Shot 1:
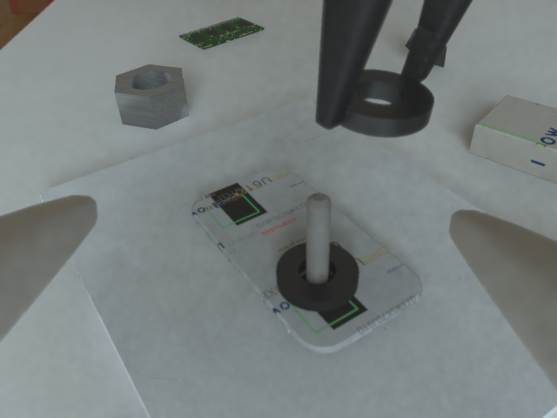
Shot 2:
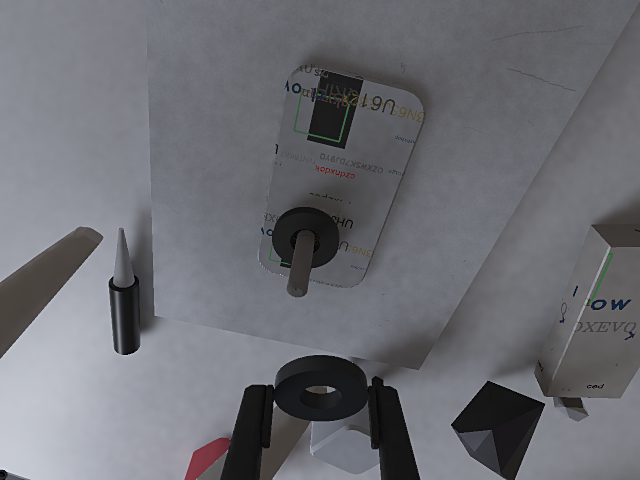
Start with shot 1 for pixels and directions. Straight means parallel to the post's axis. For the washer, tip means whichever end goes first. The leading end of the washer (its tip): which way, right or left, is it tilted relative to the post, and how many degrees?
Left, 5°
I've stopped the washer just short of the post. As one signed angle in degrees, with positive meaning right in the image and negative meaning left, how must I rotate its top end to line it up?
-5°
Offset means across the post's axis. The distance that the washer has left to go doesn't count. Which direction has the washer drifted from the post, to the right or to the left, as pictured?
It has drifted to the right.
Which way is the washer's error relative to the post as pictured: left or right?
Right
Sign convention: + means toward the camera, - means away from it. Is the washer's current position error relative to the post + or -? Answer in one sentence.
The error is -.
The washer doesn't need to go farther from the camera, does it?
No, it doesn't.
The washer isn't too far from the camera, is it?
Yes, it is.
